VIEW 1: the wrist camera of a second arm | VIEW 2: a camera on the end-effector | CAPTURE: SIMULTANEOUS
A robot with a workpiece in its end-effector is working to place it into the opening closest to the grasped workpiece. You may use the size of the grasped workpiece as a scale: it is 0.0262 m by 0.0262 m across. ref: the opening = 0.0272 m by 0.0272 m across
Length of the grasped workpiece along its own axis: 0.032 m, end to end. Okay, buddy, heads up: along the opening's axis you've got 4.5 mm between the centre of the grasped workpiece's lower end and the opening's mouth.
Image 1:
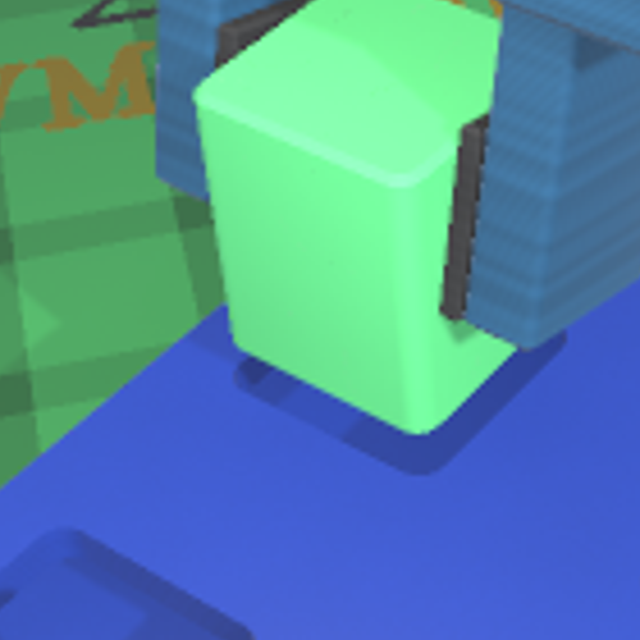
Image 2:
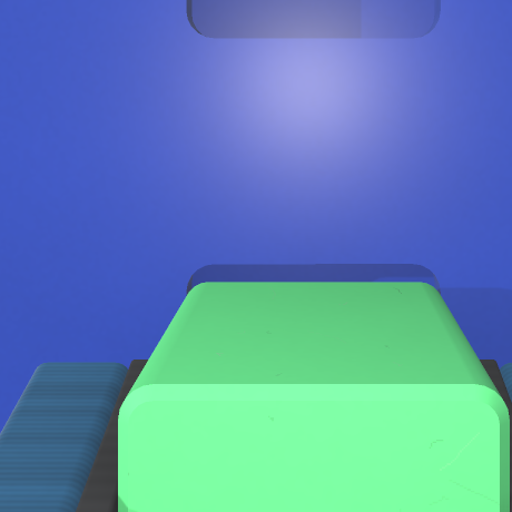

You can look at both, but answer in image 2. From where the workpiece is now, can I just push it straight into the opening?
Yes. It's lined up and straight, so guide it straight in.
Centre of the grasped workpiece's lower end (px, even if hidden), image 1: (399, 322)
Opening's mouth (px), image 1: (400, 355)
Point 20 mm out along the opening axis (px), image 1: (388, 207)
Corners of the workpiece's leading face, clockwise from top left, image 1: (234, 343), (379, 220), (561, 302), (421, 438)
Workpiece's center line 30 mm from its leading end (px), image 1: (381, 84)
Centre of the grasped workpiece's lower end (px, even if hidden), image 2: (313, 408)
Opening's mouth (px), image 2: (313, 391)
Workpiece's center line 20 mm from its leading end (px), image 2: (313, 500)
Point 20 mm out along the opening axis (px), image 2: (314, 472)
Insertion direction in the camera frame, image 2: [-0.01, 0.00, 1.00]
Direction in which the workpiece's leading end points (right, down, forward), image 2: [0.00, 0.00, 1.00]
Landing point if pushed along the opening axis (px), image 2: (313, 392)
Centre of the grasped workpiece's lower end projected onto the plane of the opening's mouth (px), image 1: (402, 354)
